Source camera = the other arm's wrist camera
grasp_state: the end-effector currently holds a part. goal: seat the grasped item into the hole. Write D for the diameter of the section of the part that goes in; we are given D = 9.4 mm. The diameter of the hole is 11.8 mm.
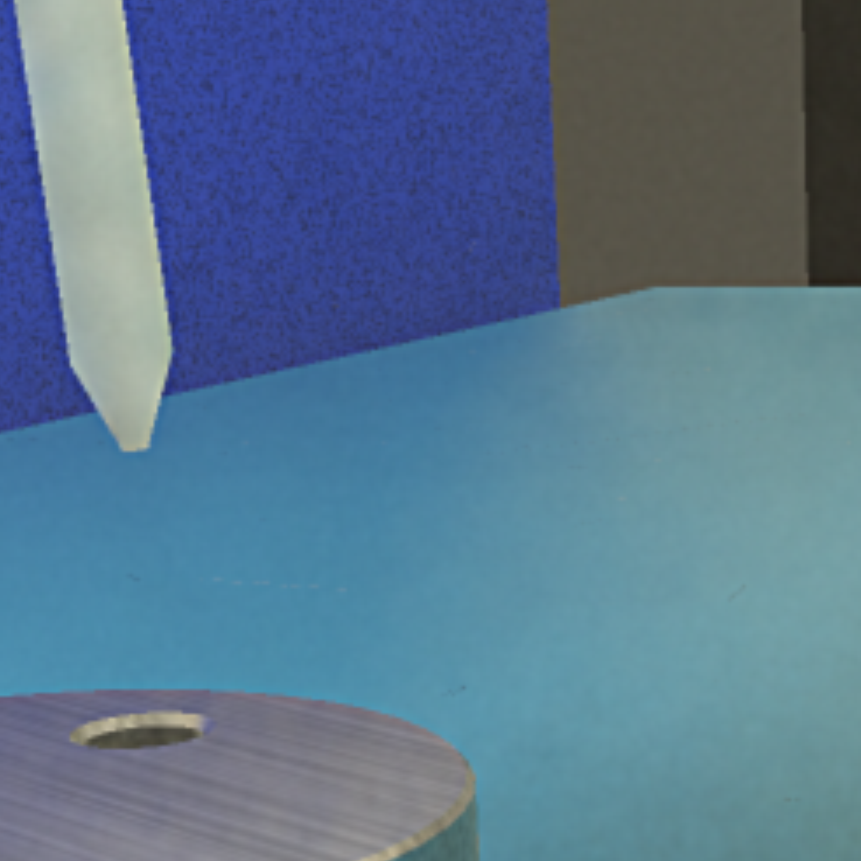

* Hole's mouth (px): [142, 730]
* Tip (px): [135, 449]
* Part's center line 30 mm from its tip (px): [85, 117]
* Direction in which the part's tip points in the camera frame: [0.14, 0.95, 0.27]
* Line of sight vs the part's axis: 82°
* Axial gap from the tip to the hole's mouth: 26.8 mm
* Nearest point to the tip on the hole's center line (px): [119, 448]
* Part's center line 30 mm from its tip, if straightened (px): [107, 114]
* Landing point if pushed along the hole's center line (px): [158, 731]
